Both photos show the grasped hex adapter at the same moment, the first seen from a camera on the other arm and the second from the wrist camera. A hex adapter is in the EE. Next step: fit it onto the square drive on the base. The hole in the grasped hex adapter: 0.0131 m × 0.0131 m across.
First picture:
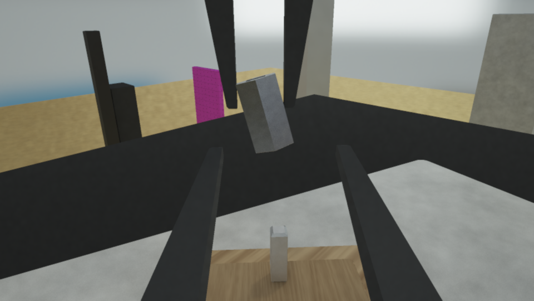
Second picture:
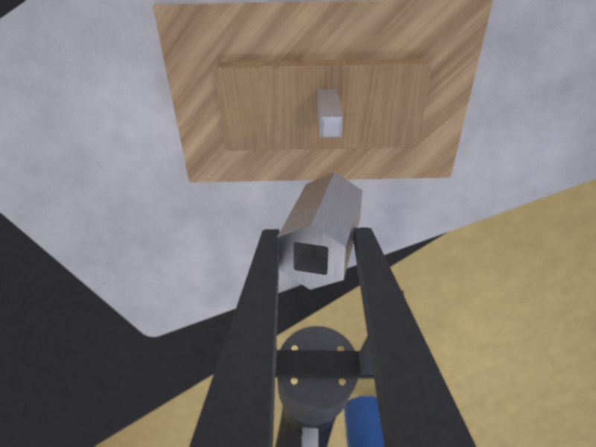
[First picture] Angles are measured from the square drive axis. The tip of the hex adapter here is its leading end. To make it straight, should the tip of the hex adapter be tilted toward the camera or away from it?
The tip should be tilted 5° away from the camera.
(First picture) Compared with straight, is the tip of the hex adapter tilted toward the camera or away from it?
The tip is tilted 5° toward the camera.
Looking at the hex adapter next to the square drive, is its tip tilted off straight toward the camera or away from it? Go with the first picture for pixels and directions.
Its tip is tilted off toward the camera.
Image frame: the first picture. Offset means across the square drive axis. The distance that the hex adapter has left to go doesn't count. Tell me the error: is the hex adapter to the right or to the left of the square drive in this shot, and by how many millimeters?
To the left, 3.4 millimeters
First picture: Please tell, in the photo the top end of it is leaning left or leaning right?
left
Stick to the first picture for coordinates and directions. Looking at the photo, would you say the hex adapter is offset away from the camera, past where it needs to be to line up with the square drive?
No
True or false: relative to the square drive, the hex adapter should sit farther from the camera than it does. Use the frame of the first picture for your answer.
True
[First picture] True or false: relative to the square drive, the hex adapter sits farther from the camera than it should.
False
